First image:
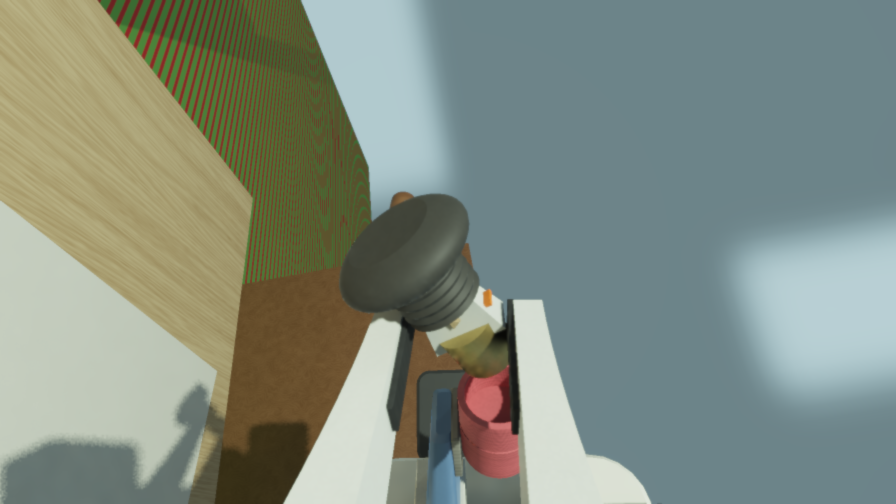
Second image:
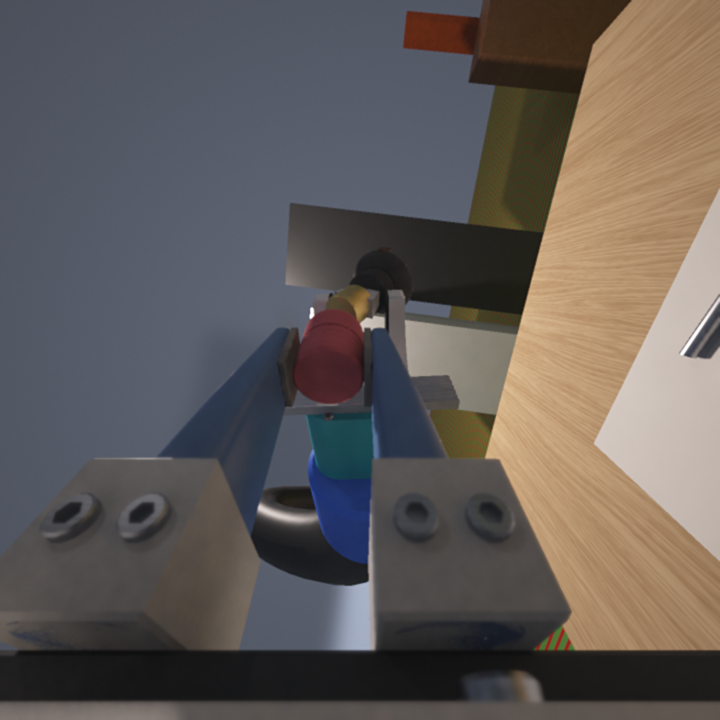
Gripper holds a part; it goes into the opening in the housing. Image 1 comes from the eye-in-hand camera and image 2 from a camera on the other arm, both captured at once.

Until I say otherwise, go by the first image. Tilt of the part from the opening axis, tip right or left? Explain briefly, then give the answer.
Tip at (490, 352)
30 mm back along its center line: (416, 266)
If it were straight, that would be at (489, 251)
The difference has a component of 73.8 px left
At about 5.09 px/mm, that's 73.8 / 5.09 = 14.5 mm
Its tail end leans asin(14.5 / 30) = 29° that way, so its tip points right
Answer: right
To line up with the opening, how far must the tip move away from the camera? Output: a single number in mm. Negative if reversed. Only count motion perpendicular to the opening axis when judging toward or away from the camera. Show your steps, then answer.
Tip at (490, 352), opening at (497, 392)
Gap along the axis ≈ 11.7 mm
Pushed straight in, it lands at (490, 383)
Its miss has a component of 8.7 px farther from the camera
Scale that way ≈ 3.47 px/mm
Offset = 8.7 / 3.47 = 2.5 mm
Answer: -2.5
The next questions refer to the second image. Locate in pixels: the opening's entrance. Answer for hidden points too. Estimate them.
(334, 335)
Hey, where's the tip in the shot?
(340, 314)
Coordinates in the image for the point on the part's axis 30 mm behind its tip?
(376, 287)
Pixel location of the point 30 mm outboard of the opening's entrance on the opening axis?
(339, 301)
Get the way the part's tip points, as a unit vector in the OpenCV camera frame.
[-0.48, 0.51, -0.71]
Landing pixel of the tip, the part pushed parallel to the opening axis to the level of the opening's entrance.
(338, 329)
